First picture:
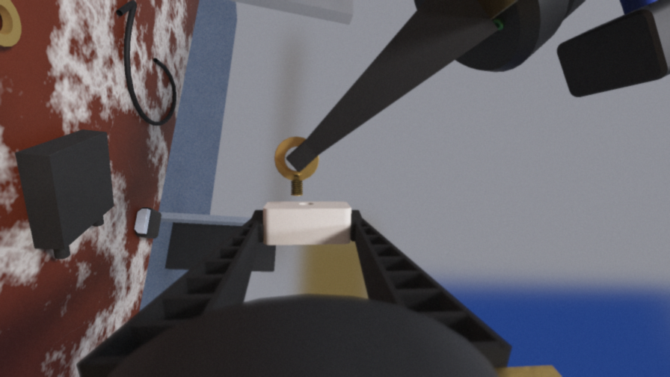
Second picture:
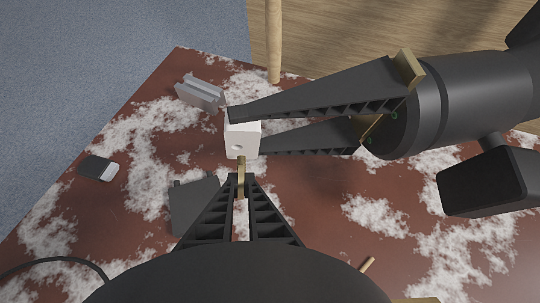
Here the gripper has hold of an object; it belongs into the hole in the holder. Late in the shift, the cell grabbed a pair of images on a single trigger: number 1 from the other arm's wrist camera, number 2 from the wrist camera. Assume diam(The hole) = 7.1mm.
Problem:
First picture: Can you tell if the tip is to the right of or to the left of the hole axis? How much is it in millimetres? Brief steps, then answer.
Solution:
Tip at [296, 195], hole at [306, 203]
Gap along the axis ≈ 4.6 mm
Pushed straight in, it lands at [296, 204]
Its miss has a component of 9.5 px left
Scale that way ≈ 2.11 px/mm
Offset = 9.5 / 2.11 = 4.5 mm
Answer: left, 4.5 mm

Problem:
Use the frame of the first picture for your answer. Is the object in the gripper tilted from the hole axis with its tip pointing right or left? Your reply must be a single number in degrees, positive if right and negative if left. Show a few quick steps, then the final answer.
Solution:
Tip at [296, 195]
20 mm back along its center line: [296, 152]
If it were straight, that would be at [296, 152]
The difference has a component of 0.0 px right
At about 2.18 px/mm, that's 0.0 / 2.18 = 0.0 mm
Its tail end leans asin(0.0 / 20) = 0° that way
Answer: 0

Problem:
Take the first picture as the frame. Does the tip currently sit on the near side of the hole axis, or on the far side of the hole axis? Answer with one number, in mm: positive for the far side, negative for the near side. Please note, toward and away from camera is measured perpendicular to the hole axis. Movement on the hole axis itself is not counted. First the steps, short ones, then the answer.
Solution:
The first picture: tip at [296, 195], hole at [306, 203]
The second picture: tip at [241, 156], hole at [237, 147]
Let g be the gap along the axis, d the offset away from the first picture's camera, and s the offset to the right in the first picture
s ≈ -4.5 mm
In the first picture it looks 4.1 mm out along the axis: 0.99 g + 0.16 d = 4.1
In the second picture it looks 2.9 mm across the axis (right is positive): -1.0 d - 0.04 s = 2.9
Solving: g = 4.6 mm, d = -2.7 mm
Answer: -2.7
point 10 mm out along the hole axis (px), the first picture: [306, 183]
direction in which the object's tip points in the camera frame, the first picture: [-0.01, 0.99, 0.10]
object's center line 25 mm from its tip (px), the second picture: [241, 195]
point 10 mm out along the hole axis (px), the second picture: [236, 161]
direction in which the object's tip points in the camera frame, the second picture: [-0.04, -0.90, 0.43]
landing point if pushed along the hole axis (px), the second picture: [241, 150]
